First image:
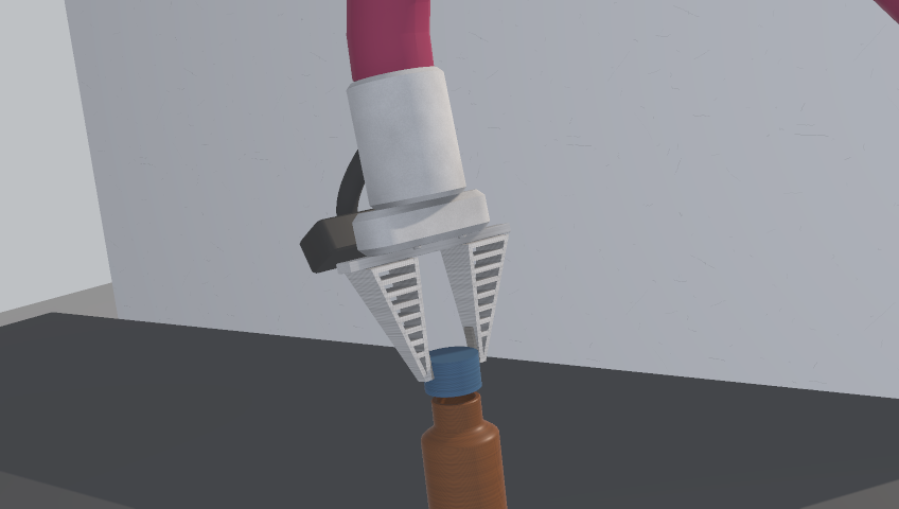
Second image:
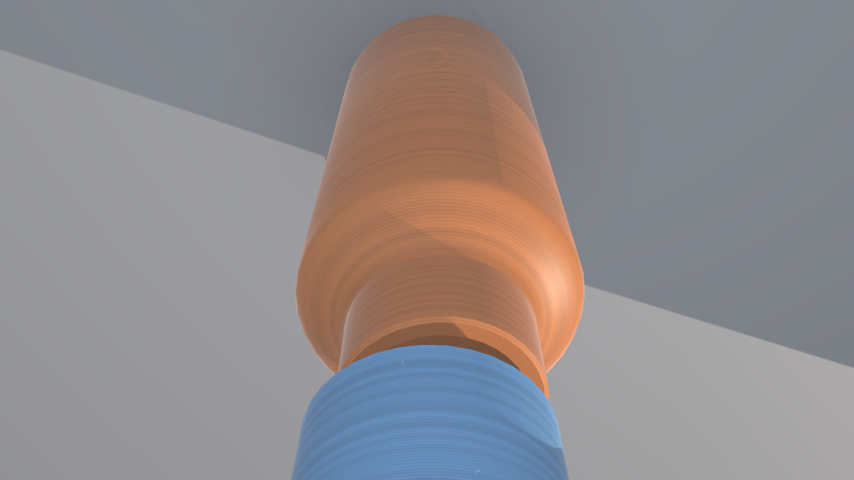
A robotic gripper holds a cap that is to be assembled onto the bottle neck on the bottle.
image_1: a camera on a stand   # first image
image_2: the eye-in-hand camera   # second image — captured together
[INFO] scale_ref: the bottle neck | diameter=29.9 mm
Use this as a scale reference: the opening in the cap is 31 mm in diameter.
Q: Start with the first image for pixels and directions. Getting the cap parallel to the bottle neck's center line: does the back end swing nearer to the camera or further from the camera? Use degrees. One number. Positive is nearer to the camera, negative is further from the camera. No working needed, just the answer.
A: 0

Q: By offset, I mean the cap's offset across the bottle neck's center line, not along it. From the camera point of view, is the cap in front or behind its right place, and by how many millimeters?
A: In front, 1.8 mm

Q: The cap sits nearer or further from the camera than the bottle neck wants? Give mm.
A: Nearer, 1.8 mm.
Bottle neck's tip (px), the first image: [455, 397]
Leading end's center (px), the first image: [453, 388]
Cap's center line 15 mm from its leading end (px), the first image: [450, 364]
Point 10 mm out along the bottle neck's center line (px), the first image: [453, 381]
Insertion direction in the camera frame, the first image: [0.11, 0.98, 0.18]
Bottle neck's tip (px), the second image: [441, 405]
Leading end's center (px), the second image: [429, 444]
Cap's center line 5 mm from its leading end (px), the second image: [429, 473]
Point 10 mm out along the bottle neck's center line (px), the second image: [442, 459]
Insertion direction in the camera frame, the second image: [0.00, -0.52, 0.85]
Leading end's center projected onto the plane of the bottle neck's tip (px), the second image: [429, 410]
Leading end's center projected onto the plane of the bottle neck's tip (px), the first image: [454, 398]
